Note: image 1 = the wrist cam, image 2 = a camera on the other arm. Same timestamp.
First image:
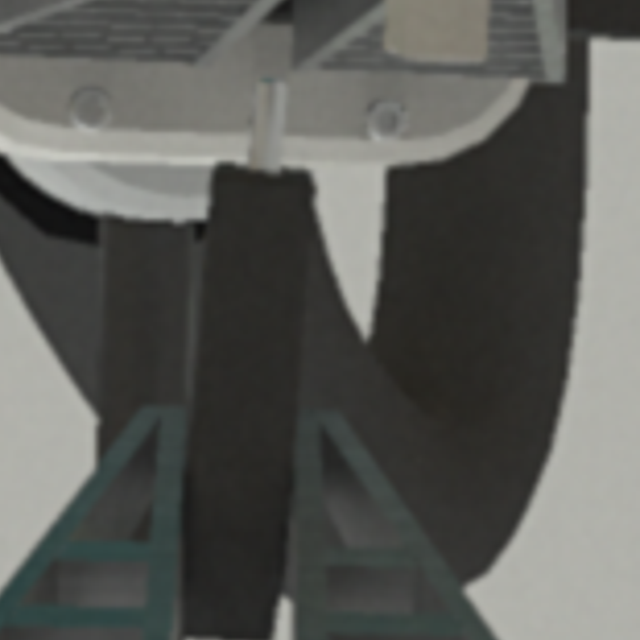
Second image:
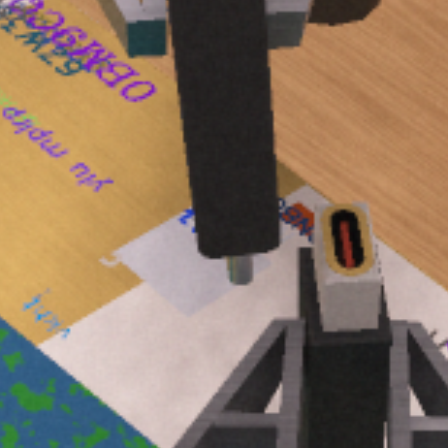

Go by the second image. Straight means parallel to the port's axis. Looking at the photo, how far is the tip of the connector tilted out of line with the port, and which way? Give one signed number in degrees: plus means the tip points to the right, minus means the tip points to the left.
2.9°

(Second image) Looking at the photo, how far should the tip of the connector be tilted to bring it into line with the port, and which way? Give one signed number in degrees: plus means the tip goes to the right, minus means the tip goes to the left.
-2.9°

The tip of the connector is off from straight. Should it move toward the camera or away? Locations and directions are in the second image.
away

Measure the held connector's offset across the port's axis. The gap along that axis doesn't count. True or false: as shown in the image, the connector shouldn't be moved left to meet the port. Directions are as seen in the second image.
True

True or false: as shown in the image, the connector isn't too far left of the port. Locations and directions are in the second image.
False

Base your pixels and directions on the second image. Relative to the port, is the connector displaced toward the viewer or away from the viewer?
Toward the viewer

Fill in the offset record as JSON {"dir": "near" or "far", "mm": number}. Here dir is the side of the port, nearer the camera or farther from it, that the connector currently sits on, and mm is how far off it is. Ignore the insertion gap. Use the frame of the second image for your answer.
{"dir": "near", "mm": 5.3}
